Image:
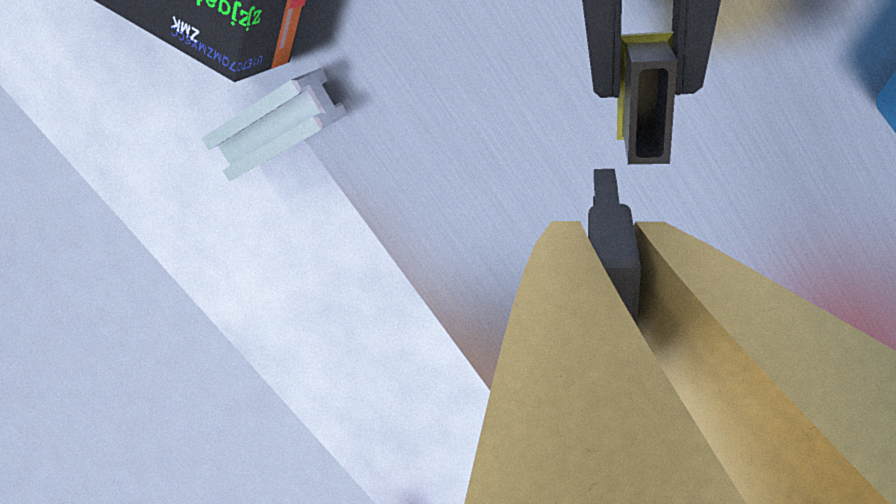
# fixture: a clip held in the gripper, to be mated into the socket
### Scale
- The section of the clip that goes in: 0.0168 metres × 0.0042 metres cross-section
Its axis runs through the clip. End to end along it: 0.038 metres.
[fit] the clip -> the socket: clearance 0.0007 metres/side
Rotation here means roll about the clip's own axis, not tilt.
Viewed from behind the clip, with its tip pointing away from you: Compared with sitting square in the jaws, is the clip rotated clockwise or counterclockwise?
counterclockwise
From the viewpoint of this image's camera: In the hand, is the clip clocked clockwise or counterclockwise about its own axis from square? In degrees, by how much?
counterclockwise, 5°
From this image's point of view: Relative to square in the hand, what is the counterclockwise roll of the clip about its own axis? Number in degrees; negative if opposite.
+5
